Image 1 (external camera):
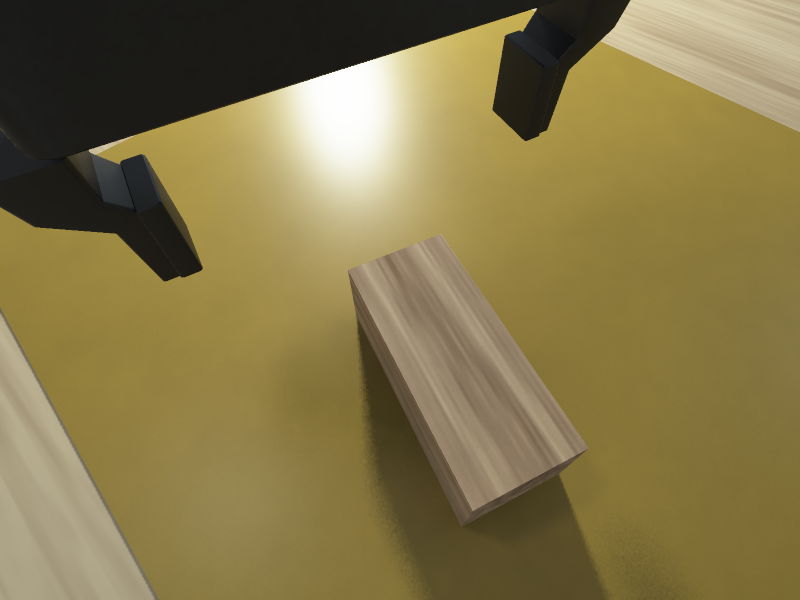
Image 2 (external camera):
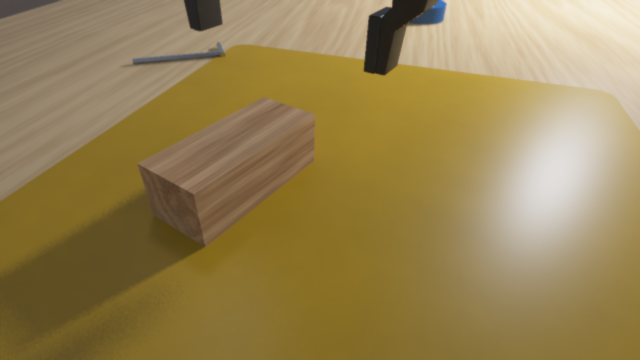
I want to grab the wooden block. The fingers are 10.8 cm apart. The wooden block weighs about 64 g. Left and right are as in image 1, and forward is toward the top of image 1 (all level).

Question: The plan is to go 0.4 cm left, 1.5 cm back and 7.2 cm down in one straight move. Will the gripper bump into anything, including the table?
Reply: Yes
